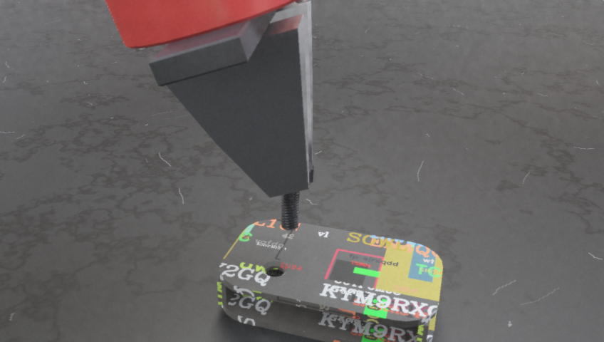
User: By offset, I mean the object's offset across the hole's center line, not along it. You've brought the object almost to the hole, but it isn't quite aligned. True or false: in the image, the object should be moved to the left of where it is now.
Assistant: True

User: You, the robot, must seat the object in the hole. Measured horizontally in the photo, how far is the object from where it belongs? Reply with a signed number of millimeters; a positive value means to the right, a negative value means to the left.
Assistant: +5.0 mm
